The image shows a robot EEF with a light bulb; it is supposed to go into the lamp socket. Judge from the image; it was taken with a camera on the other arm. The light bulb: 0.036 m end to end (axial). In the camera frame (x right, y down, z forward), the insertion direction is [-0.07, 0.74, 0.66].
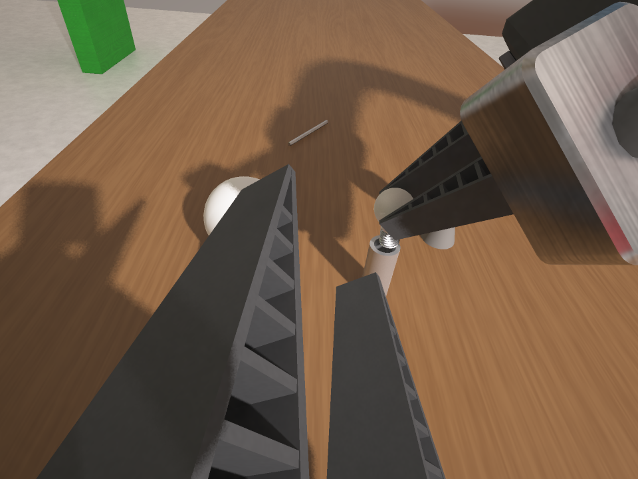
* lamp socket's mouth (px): (385, 245)
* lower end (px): (389, 241)
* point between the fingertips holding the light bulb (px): (386, 215)
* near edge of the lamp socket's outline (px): (383, 252)
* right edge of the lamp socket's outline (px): (396, 247)
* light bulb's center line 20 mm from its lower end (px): (393, 216)
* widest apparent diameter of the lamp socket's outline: 22 px
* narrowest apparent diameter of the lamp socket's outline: 14 px
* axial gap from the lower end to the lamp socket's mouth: 2.8 mm
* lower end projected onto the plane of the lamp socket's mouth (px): (388, 245)

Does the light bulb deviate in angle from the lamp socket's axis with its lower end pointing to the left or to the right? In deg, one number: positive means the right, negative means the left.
4.0
